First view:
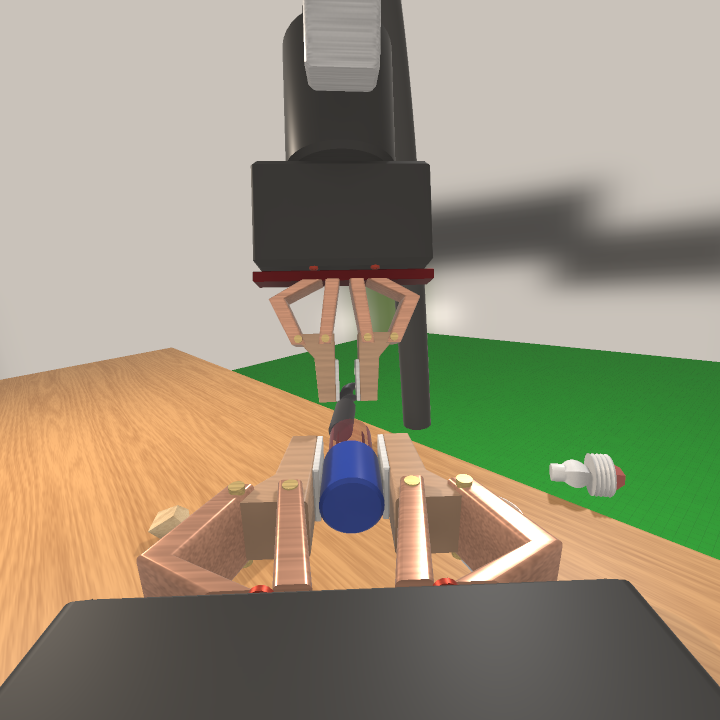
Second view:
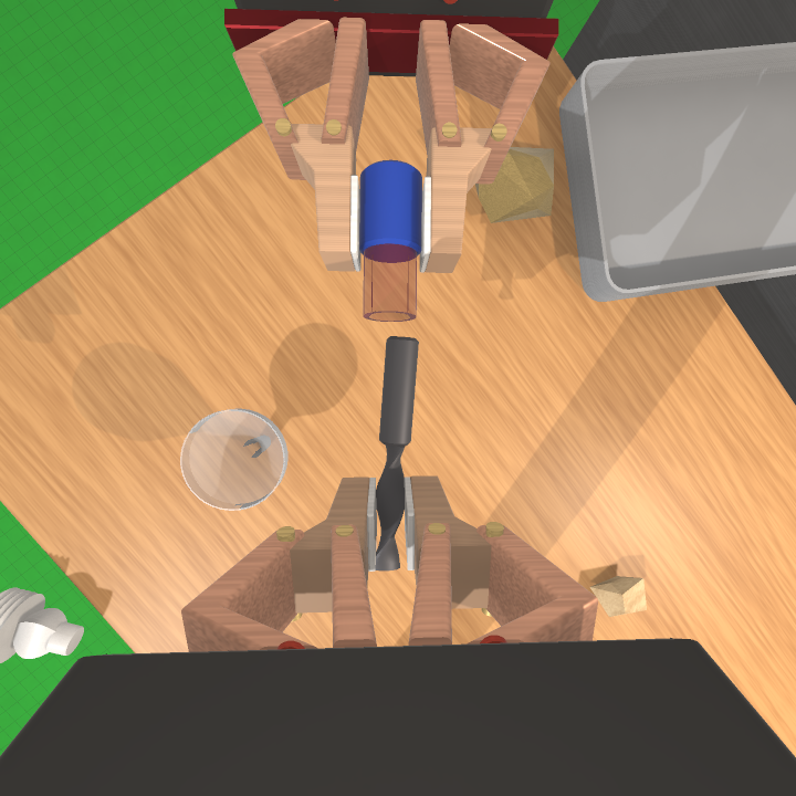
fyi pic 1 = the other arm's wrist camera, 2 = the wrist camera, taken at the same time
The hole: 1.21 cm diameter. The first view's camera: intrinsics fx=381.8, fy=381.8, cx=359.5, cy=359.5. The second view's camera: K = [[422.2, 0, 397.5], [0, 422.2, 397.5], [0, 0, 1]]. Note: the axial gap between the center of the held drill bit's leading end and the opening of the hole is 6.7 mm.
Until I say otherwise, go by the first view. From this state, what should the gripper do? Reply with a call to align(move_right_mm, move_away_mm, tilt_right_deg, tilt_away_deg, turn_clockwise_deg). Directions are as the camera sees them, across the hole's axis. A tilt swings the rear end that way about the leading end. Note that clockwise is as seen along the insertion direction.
align(4.4, -0.5, -4, -6, 0)
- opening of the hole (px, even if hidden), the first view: (350, 437)
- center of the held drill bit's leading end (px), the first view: (340, 431)
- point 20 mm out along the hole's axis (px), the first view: (349, 417)
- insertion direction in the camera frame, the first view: [0.03, 0.28, -0.96]
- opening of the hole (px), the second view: (389, 316)
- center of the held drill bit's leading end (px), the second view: (402, 337)
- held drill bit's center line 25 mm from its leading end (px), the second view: (397, 412)
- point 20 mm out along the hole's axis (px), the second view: (389, 377)
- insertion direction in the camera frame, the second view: [0.01, -1.00, 0.01]
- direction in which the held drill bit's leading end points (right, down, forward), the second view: [0.08, -0.99, -0.09]
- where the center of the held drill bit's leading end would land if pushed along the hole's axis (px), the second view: (403, 317)
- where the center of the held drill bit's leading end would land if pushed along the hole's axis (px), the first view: (340, 438)
